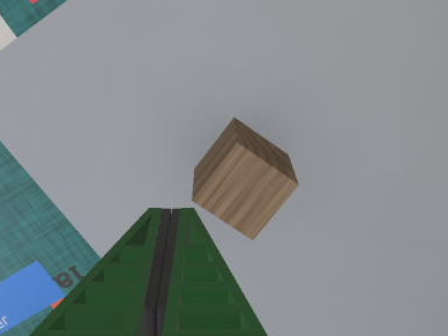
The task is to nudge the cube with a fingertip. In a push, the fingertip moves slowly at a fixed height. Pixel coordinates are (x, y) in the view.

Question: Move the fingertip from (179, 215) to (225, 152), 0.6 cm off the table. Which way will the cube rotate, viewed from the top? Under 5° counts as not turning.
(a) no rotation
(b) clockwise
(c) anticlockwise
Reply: b
